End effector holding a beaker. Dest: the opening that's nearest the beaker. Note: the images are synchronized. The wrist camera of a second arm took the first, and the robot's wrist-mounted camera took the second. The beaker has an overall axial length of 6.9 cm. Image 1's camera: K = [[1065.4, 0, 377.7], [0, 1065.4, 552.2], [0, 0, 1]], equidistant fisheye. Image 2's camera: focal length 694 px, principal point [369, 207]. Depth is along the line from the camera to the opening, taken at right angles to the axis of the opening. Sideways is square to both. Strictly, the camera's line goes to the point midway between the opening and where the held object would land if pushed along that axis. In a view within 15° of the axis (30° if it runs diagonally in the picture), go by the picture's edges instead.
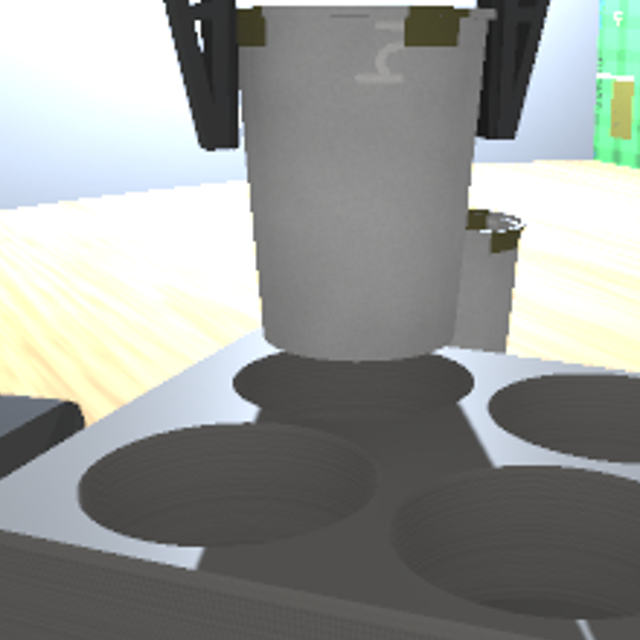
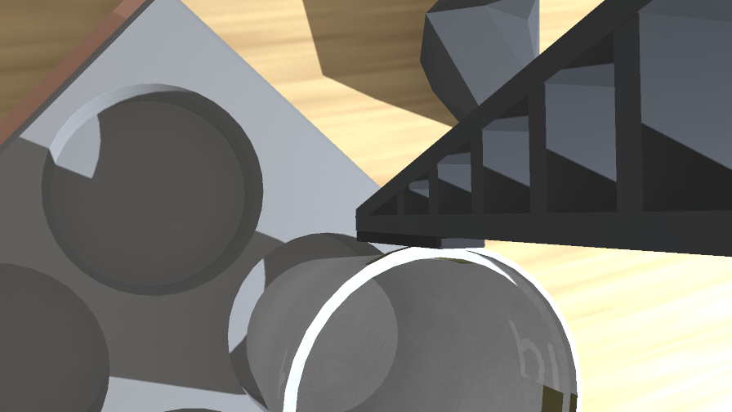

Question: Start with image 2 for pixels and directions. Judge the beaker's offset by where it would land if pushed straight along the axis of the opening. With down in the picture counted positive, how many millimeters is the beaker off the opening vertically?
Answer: 1.9 mm

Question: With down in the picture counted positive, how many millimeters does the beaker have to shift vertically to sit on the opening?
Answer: -1.9 mm

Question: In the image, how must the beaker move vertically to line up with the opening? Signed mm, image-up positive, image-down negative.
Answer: +1.9 mm

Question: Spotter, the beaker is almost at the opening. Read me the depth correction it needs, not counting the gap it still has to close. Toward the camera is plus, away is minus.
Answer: -3.2 mm
